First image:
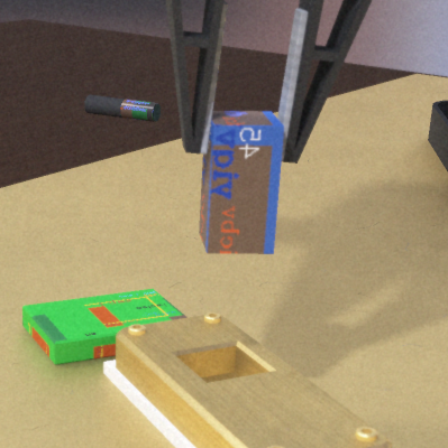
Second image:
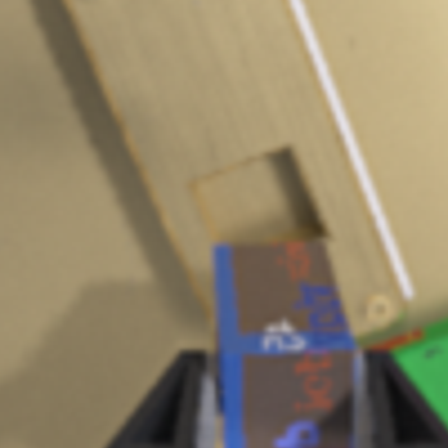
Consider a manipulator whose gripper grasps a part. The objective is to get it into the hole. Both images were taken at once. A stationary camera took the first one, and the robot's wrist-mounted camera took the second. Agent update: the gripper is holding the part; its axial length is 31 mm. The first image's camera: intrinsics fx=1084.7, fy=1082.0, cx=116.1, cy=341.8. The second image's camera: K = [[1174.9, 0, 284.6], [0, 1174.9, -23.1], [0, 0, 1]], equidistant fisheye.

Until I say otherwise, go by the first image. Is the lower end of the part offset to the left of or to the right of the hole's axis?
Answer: Right

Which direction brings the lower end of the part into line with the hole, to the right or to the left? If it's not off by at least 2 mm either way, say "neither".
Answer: neither

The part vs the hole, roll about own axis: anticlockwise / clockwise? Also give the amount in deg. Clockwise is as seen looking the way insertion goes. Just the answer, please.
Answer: 20.6° clockwise

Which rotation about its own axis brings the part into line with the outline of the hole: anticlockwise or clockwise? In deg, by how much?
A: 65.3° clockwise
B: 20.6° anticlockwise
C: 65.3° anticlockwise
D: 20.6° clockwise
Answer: B

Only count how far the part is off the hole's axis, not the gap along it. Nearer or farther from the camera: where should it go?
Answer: farther

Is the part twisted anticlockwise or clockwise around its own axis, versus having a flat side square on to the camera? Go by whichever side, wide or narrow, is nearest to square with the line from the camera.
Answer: Anticlockwise
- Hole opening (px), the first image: (222, 360)
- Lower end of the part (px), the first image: (235, 243)
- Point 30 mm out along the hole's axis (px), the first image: (229, 251)
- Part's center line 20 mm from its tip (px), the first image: (240, 163)
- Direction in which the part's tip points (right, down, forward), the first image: [-0.02, 0.92, 0.40]
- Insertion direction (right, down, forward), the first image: [-0.02, 0.91, 0.40]
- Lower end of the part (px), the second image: (269, 292)
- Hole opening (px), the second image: (259, 213)
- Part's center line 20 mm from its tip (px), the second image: (281, 362)
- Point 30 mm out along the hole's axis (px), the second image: (274, 294)
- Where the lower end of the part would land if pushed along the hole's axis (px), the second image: (253, 204)
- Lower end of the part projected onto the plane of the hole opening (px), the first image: (227, 363)
